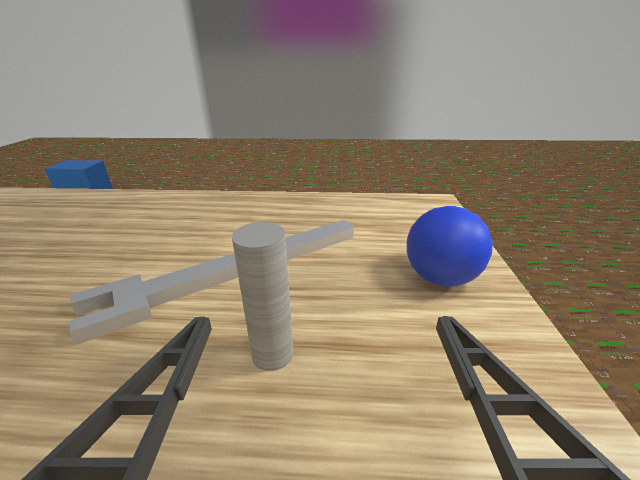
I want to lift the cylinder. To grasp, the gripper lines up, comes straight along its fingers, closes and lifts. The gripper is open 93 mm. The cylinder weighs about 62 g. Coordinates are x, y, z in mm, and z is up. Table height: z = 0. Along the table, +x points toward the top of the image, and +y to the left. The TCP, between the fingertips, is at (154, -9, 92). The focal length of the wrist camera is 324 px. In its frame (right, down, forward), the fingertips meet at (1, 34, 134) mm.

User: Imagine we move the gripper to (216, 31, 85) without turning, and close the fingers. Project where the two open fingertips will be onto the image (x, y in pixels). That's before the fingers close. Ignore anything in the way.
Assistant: (175, 255) and (332, 254)

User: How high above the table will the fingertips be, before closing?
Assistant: 85 mm

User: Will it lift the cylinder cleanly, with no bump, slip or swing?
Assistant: Yes
